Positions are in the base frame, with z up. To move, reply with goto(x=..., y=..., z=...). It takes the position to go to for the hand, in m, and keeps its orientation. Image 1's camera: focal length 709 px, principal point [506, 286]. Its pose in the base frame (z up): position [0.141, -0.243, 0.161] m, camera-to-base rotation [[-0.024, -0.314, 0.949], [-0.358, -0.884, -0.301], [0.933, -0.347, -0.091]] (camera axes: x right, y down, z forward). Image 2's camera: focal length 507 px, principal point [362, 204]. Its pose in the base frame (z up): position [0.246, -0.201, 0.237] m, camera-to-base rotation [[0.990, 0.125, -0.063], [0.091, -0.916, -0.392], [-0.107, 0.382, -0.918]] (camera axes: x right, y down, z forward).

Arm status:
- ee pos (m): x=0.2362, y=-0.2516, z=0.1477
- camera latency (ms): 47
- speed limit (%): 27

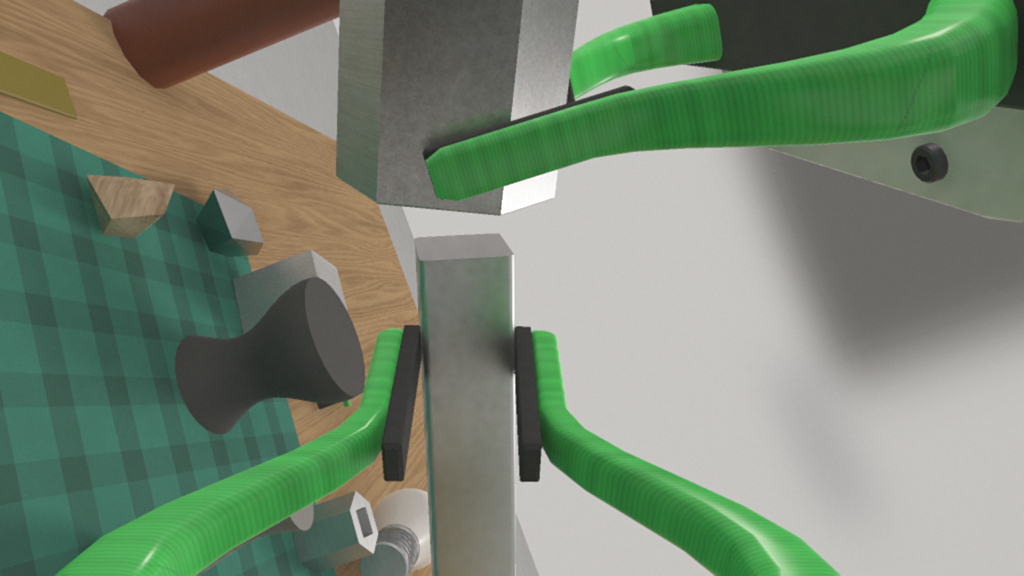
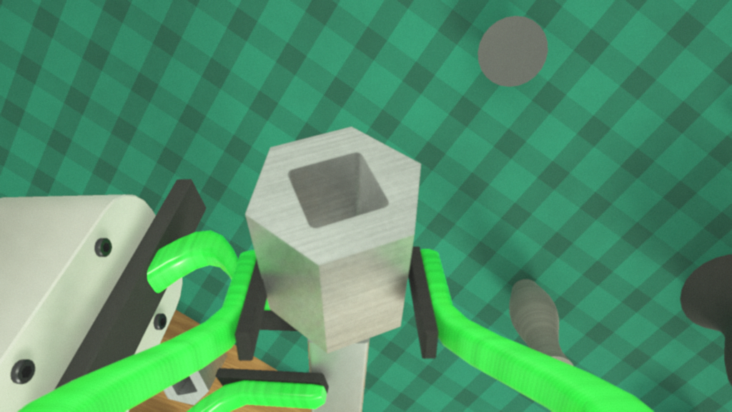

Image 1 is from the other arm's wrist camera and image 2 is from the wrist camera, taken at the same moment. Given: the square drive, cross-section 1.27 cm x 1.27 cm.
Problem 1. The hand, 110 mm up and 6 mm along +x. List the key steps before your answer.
Now at x=0.2362, y=-0.2516, z=0.1477
Move by x=0.0060, y=0.0000, z=0.1100
x: 0.2362 + 0.0060 = 0.2422
y: -0.2516 + 0.0000 = -0.2516
z: 0.1477 + 0.1100 = 0.2577
=> goto(x=0.2422, y=-0.2516, z=0.2577)
